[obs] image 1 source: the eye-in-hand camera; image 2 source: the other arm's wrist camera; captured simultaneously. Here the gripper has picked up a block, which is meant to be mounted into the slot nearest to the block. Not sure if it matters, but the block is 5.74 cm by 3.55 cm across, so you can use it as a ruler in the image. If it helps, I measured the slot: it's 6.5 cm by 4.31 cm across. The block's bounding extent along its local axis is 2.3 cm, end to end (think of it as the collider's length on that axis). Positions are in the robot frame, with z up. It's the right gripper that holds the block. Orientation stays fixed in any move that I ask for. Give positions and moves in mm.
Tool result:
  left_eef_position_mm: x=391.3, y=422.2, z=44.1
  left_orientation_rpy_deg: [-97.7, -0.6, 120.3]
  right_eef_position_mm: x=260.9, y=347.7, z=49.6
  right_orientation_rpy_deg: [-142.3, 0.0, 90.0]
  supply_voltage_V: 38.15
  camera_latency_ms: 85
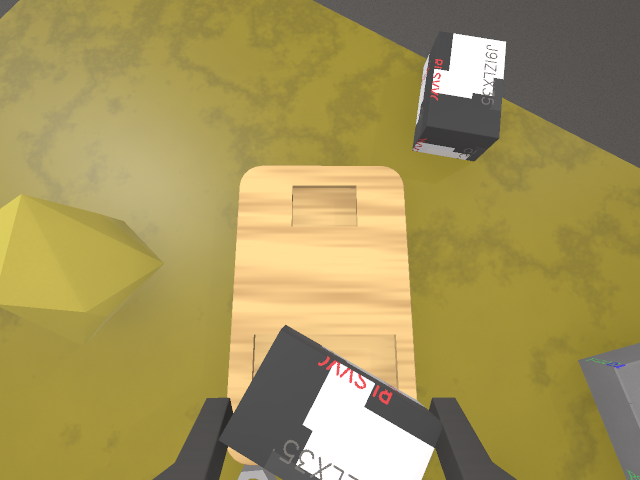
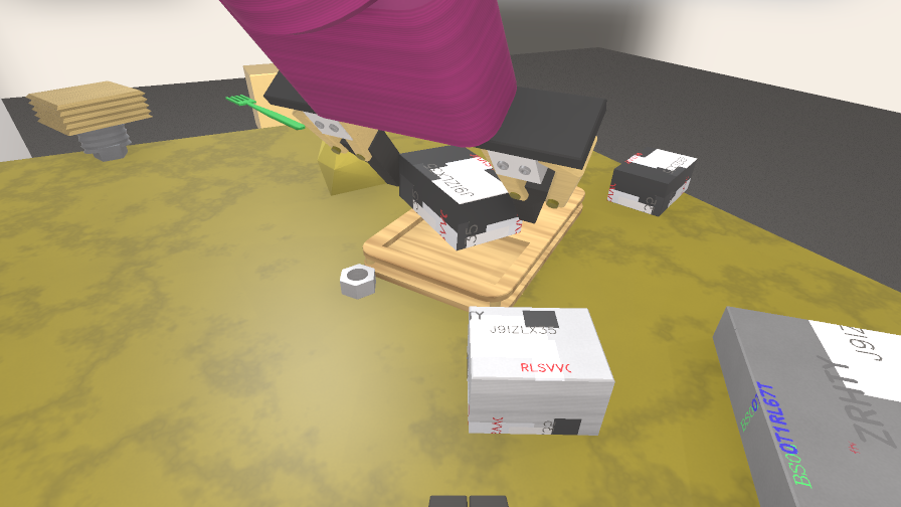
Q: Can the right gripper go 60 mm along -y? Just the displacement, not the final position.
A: x=0.0, y=-60.0, z=0.0

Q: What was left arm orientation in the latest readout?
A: [-97.7, -0.6, 120.3]
